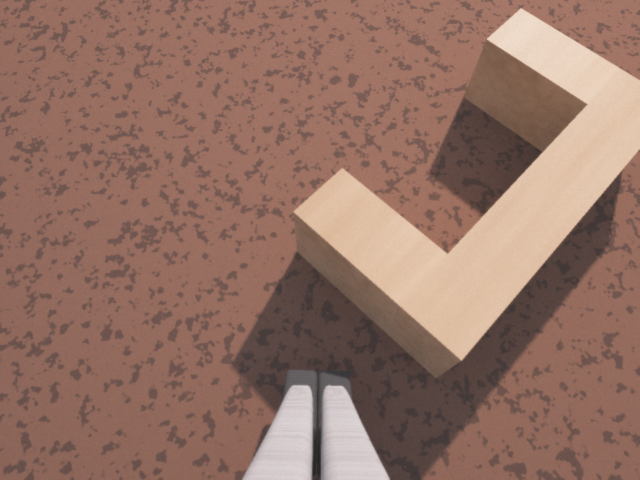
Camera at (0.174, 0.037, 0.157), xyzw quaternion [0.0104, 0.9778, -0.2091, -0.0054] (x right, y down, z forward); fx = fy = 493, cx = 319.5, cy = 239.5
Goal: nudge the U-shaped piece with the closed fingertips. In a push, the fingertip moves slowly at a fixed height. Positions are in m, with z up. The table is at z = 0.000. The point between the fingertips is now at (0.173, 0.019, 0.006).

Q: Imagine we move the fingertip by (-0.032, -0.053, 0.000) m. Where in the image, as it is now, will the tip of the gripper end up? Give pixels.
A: (409, 226)

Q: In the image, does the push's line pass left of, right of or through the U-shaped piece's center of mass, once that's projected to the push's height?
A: Left of it

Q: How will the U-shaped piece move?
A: It slides, and turns clockwise by about 10° (seen from above).
